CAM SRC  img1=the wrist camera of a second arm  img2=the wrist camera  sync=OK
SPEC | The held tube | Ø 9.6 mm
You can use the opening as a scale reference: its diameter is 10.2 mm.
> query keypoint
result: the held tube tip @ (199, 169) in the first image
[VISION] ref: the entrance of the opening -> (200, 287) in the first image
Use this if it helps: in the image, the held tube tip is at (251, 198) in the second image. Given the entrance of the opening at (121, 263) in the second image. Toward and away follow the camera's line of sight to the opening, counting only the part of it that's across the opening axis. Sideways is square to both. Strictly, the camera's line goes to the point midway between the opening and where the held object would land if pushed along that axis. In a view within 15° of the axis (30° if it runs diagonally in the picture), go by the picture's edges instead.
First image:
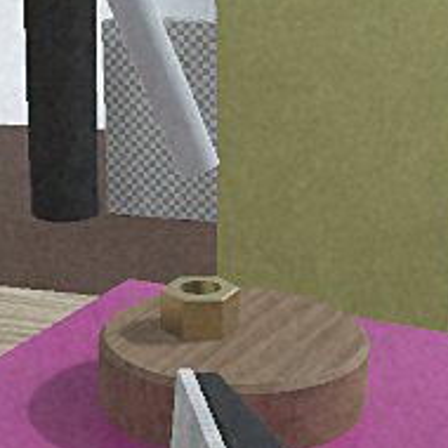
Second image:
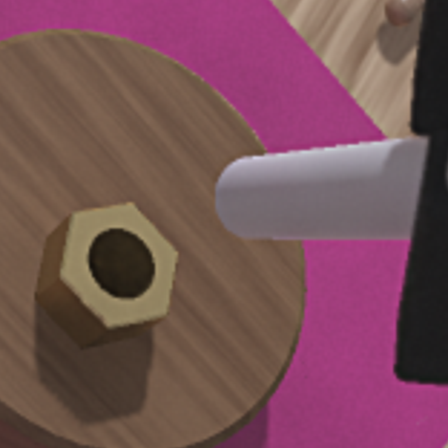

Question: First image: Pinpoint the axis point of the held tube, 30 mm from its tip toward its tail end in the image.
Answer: (150, 48)
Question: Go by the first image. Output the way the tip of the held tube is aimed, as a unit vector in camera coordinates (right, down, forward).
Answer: [0.41, 0.87, 0.27]
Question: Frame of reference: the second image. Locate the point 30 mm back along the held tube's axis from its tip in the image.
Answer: (365, 191)
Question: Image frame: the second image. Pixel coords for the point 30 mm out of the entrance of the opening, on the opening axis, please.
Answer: (220, 182)
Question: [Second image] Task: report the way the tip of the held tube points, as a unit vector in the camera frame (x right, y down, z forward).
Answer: [-0.38, -0.22, 0.90]
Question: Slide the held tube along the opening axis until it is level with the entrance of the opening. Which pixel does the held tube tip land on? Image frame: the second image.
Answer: (149, 277)
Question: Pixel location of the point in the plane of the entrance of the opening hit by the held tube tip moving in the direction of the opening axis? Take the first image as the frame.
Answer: (199, 293)
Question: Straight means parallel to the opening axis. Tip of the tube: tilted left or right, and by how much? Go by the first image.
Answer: Right by 21°
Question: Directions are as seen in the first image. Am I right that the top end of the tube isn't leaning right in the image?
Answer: Yes
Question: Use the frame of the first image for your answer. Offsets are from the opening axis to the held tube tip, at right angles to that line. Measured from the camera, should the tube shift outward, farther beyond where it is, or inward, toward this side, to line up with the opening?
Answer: Outward
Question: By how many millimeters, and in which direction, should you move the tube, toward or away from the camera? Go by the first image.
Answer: 4.3 mm away from the camera
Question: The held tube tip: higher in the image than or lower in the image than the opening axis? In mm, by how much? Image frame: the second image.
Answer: lower, 3.7 mm
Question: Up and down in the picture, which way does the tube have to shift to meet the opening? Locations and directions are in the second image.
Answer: Up
